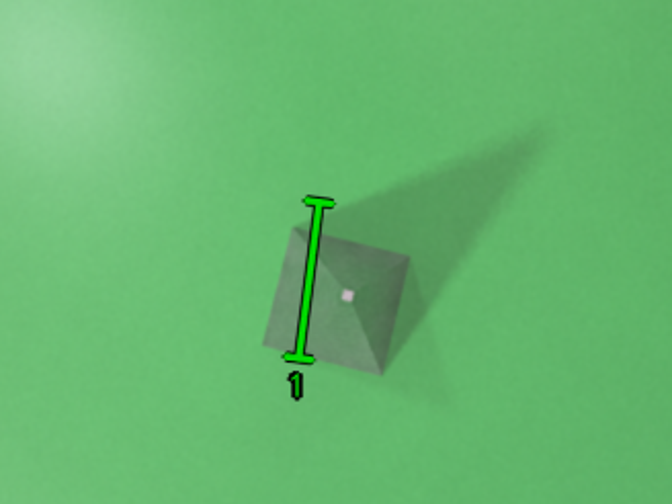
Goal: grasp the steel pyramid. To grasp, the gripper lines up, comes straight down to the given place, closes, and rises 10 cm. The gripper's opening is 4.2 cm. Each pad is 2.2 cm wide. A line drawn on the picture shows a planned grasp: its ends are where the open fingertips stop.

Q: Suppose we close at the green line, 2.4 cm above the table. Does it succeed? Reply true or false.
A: true
